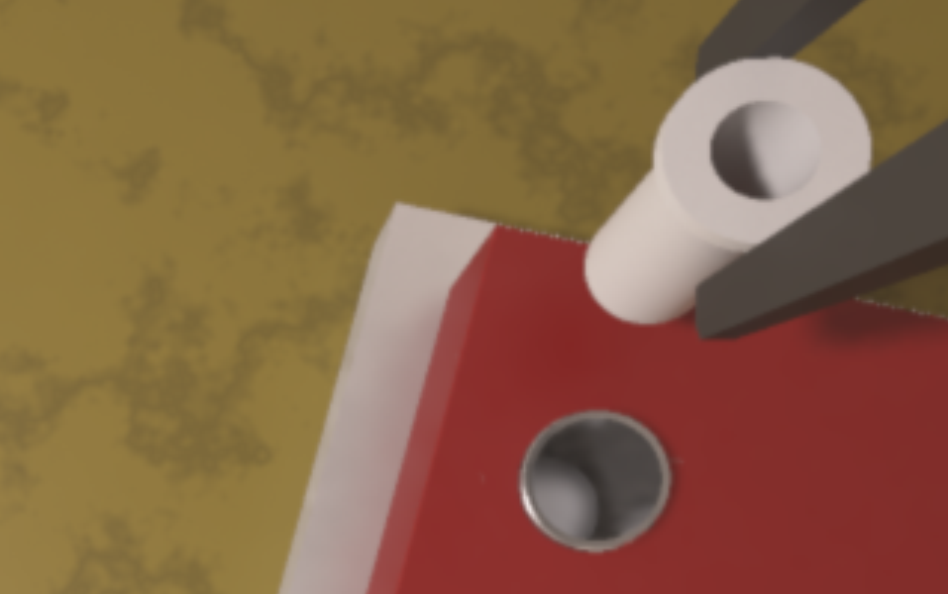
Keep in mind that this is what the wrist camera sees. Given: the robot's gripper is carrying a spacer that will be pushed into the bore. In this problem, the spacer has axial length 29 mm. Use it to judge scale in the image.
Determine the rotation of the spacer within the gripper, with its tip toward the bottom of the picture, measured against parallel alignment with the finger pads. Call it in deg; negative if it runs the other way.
5
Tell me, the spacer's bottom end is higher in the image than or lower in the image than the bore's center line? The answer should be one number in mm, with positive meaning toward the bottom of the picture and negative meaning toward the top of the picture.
-29.8
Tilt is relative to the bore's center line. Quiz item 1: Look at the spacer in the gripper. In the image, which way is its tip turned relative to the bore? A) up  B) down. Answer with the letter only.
B
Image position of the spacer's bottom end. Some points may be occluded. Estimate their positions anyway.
(647, 266)
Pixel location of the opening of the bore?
(596, 479)
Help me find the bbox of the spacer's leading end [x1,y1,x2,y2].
[585, 209, 710, 323]
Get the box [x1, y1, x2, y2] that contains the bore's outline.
[532, 418, 661, 540]
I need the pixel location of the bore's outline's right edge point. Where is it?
(662, 477)
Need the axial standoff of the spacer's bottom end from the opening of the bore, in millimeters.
10.6 mm
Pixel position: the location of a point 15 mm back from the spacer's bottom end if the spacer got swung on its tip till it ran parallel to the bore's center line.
(702, 216)
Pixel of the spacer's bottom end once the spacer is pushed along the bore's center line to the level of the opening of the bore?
(614, 296)
